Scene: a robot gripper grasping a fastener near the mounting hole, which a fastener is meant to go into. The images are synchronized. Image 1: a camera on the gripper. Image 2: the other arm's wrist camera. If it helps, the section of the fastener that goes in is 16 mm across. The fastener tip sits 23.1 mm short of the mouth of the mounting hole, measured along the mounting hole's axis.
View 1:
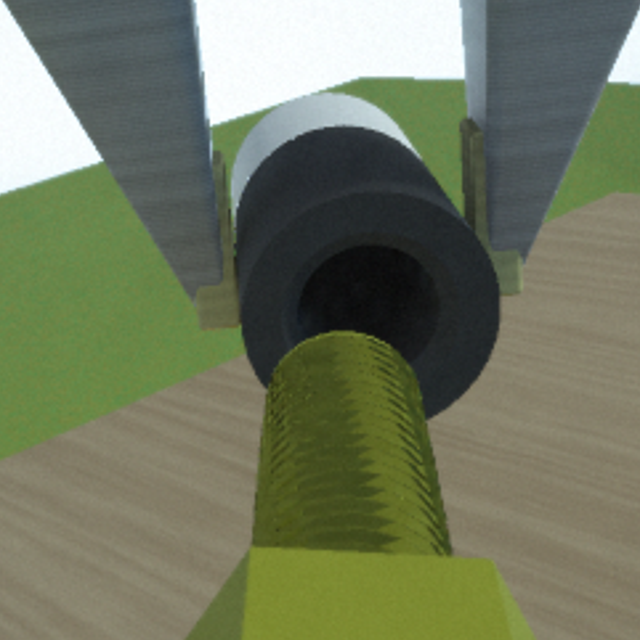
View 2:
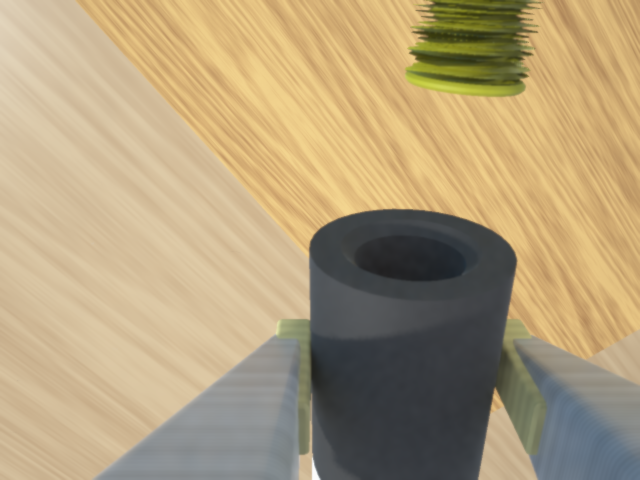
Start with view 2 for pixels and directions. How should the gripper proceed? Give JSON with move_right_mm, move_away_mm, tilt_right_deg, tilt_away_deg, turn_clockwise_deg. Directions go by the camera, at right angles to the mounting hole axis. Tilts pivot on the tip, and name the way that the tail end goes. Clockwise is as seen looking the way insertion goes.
{"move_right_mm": -5.1, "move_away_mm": -2.1, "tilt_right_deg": -4, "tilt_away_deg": 0, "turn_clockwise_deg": 0}
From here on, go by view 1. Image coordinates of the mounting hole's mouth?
(370, 317)
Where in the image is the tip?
(341, 401)
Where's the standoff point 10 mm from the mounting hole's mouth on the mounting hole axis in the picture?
(380, 345)
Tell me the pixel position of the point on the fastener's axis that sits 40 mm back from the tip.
(351, 590)
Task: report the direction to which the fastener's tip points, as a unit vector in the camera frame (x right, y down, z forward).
[0.15, -0.38, 0.91]
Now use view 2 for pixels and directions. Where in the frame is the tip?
(463, 85)
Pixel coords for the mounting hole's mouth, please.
(410, 246)
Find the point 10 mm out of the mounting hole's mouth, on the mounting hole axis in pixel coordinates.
(415, 182)
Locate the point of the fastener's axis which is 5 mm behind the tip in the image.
(470, 45)
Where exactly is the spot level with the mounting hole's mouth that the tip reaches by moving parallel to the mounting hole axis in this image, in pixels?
(445, 244)
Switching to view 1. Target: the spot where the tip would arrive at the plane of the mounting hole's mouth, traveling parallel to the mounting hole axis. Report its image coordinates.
(323, 329)
